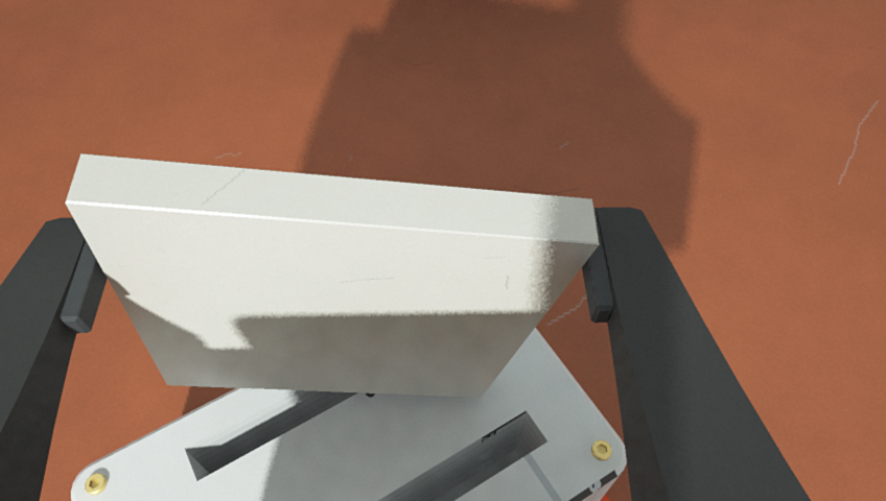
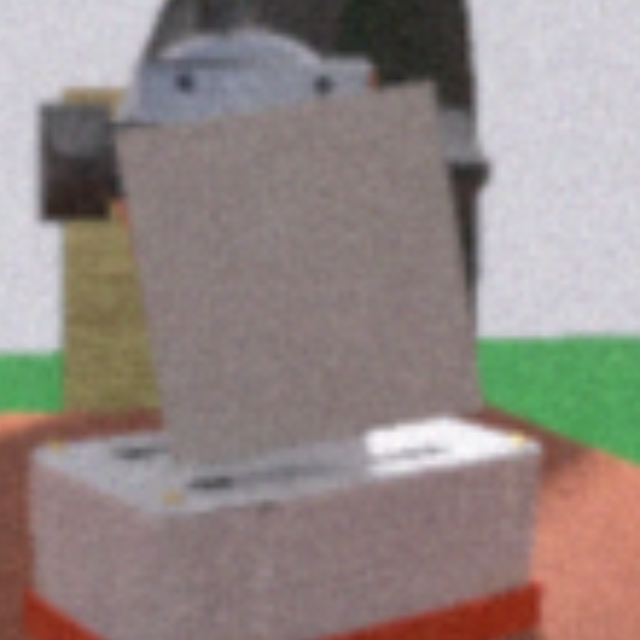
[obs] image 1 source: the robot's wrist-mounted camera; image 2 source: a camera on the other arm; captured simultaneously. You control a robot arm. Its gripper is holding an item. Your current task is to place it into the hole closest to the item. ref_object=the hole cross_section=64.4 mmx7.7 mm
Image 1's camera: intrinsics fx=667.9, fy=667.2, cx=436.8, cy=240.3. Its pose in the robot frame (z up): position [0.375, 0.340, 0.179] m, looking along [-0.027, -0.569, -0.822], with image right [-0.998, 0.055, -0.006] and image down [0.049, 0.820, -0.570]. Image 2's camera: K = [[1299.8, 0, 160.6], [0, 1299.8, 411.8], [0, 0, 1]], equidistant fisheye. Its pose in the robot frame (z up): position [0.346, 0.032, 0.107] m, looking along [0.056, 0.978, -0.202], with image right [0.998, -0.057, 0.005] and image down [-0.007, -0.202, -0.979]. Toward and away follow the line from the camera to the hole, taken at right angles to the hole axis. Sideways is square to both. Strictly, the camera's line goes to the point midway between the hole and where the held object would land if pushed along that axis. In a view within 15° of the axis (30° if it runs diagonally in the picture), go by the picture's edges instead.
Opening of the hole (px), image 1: (334, 386)
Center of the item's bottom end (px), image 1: (331, 375)
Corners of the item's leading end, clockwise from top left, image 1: (174, 352), (479, 366), (481, 397), (167, 385)
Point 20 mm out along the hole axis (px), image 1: (320, 345)
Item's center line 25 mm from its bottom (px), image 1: (336, 329)
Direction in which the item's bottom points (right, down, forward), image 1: [-0.17, 0.49, 0.85]
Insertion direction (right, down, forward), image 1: [0.01, 0.57, 0.82]
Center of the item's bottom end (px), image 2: (328, 438)
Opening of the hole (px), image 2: (327, 467)
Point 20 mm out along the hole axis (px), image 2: (330, 369)
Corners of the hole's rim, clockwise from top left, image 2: (181, 483), (431, 444), (455, 451), (203, 492)
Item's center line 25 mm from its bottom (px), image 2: (308, 315)
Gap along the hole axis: 6.0 mm
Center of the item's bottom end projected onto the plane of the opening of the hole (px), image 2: (327, 467)
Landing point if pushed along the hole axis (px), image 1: (334, 386)
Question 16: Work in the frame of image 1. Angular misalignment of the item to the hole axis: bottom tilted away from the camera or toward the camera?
Away
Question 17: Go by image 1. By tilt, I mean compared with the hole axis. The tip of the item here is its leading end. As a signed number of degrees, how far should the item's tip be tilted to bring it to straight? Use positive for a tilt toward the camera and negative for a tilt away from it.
+8°
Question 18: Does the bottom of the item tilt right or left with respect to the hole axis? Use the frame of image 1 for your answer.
Left
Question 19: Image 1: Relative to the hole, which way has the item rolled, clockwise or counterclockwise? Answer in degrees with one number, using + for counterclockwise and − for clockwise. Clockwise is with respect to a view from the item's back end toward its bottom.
-30
